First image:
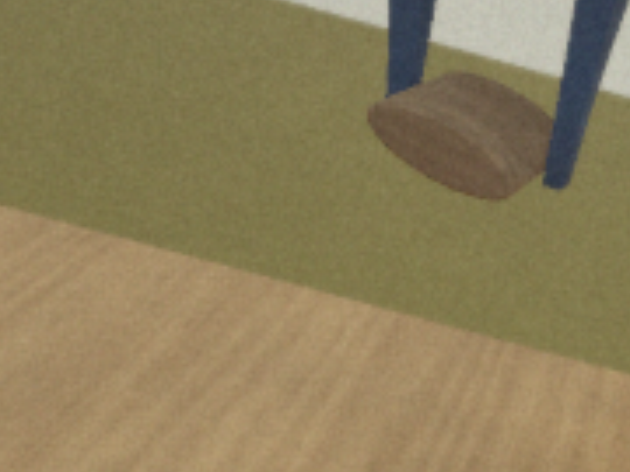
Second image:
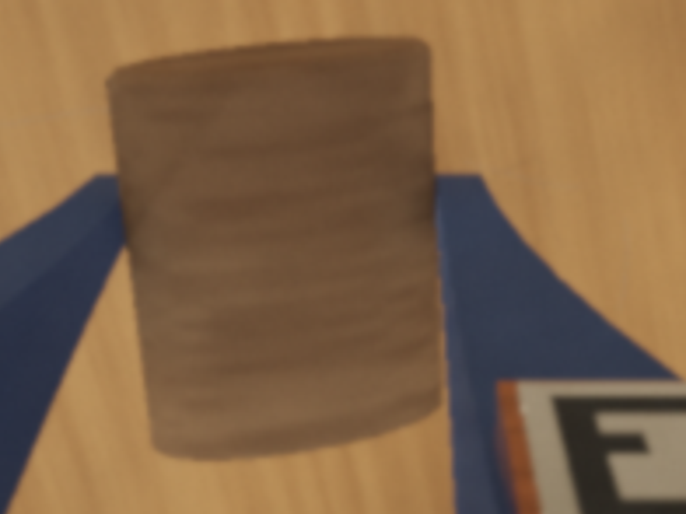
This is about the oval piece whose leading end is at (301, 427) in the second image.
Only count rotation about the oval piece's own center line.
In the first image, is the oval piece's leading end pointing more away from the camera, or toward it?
Toward
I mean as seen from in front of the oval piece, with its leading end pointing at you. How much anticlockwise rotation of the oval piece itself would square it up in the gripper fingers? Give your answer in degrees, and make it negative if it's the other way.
14
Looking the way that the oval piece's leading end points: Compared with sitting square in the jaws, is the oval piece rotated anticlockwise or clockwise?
Anticlockwise
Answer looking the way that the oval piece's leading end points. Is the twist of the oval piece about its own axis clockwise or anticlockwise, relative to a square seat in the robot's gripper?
Anticlockwise
